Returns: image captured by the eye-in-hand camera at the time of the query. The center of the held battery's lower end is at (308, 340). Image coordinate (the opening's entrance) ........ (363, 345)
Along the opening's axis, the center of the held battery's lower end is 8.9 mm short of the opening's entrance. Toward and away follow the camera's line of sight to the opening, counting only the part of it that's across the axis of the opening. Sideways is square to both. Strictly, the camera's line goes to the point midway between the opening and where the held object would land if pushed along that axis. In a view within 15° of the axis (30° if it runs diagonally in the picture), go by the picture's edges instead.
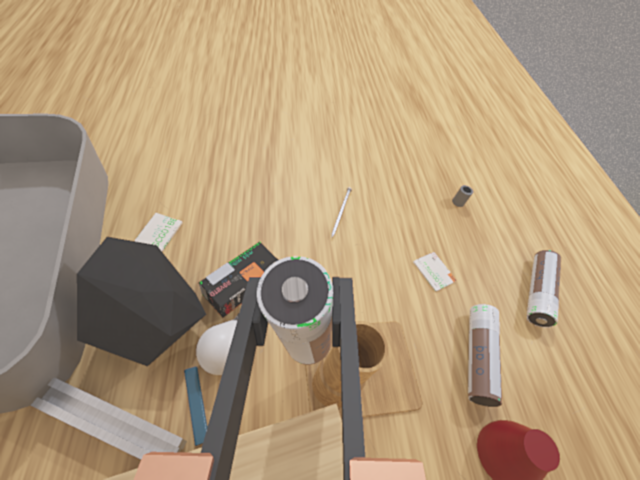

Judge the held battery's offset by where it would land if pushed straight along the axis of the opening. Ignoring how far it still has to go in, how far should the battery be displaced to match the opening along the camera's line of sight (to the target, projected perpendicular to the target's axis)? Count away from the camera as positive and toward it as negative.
+16 mm

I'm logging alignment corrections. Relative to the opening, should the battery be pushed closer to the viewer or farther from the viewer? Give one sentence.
It should be pushed farther from the viewer.

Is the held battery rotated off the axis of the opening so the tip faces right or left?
Right

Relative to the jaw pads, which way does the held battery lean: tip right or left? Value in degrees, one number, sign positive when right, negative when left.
0

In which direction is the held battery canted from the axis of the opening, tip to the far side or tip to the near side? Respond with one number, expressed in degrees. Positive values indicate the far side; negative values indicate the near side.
12
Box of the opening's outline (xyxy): [341, 323, 385, 368]
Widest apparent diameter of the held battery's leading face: 47 px
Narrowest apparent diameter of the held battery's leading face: 46 px
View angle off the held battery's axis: 11°
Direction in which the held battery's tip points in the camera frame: [0.03, 0.46, 0.89]
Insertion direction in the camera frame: [-0.14, 0.57, 0.81]
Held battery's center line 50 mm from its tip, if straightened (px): (325, 291)
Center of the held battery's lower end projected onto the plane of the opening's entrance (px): (306, 346)
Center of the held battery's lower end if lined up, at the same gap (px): (367, 339)
